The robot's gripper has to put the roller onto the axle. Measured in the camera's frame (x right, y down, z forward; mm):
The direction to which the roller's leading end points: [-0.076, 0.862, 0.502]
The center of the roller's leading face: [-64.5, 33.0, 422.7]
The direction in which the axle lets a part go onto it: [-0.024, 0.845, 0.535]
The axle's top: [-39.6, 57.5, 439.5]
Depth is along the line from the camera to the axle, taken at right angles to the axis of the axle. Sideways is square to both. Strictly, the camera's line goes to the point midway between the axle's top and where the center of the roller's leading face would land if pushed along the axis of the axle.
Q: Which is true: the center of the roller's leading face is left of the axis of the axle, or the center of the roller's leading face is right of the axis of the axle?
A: left

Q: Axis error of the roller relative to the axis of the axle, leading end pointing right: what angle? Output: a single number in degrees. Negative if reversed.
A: -3

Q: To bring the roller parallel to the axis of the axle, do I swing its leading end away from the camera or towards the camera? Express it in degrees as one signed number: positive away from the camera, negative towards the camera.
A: 2
